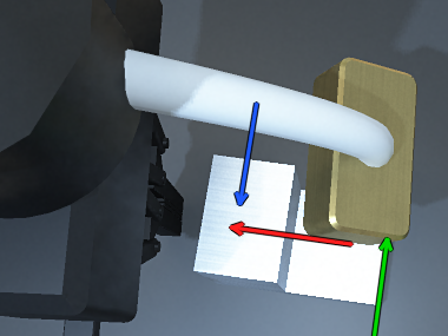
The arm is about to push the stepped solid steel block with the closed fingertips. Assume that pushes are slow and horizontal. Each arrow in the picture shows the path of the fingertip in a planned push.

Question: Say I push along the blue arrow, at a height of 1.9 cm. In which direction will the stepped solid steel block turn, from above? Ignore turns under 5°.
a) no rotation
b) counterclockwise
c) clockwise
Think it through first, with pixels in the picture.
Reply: The push goes from [256, 104] to [239, 203].
In the picture, it goes mostly down.
The center of mass is at [271, 233].
The push's line passes left of the center of mass.
Pushing down, left of the center of mass, turns it counterclockwise.
Answer: b
